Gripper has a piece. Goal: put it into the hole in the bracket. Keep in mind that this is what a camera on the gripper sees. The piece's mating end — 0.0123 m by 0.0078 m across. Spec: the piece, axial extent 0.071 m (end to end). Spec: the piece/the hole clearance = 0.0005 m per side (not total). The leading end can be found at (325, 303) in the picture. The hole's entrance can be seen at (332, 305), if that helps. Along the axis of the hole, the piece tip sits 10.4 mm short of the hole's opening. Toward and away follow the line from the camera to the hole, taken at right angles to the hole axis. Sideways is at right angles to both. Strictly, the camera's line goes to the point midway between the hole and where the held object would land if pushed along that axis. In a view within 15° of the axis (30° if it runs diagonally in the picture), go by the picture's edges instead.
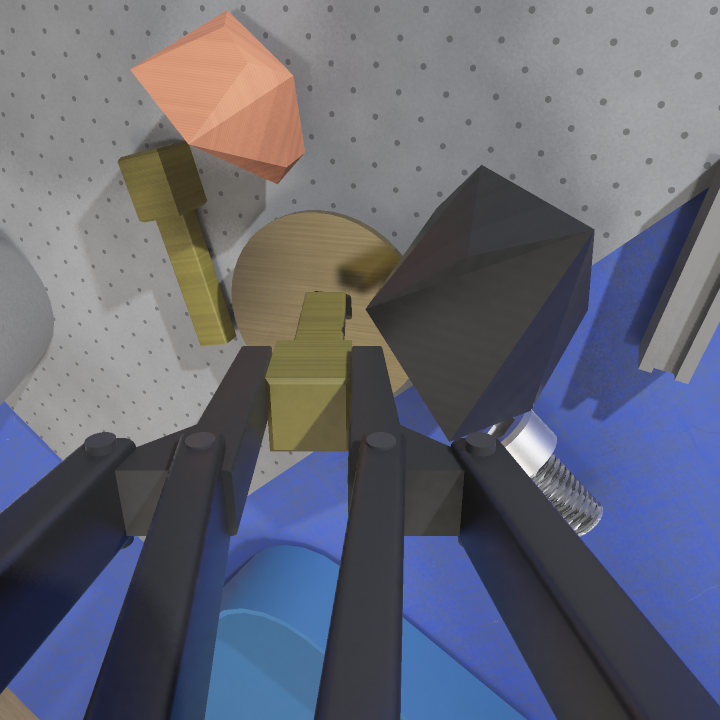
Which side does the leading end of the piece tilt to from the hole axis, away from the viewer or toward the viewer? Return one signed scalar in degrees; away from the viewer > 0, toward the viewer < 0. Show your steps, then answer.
Leading end at (325, 303)
50 mm back along its center line: (315, 373)
If it were straight, that would be at (243, 382)
The difference has a component of 47.8 px toward the viewer
At about 3.21 px/mm, that's 47.8 / 3.21 = 14.9 mm
Its back end leans asin(14.9 / 50) = 17° that way, so its leading end points away from the viewer
Answer: 17

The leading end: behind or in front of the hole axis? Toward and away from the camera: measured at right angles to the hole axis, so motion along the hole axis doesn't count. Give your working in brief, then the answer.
Leading end at (325, 303), hole at (332, 305)
Gap along the axis ≈ 10.4 mm
Pushed straight in, it lands at (338, 291)
Its miss has a component of 13.9 px toward the viewer
Scale that way ≈ 2.64 px/mm
Offset = 13.9 / 2.64 = 5.3 mm
Answer: in front

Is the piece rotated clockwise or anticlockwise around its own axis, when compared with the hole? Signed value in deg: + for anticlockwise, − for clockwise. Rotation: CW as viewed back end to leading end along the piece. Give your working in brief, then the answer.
Across its leading end, its midline runs from (305, 303) to (345, 303)
Matched to the hole, that would run from (305, 304) to (345, 303)
So it's rolled about 2° clockwise
Answer: -2

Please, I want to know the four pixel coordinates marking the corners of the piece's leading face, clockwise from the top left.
(305, 291), (345, 291), (346, 315), (306, 315)

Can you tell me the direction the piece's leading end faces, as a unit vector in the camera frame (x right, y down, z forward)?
[0.00, -0.41, 0.91]

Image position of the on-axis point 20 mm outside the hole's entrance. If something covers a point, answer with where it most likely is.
(306, 330)
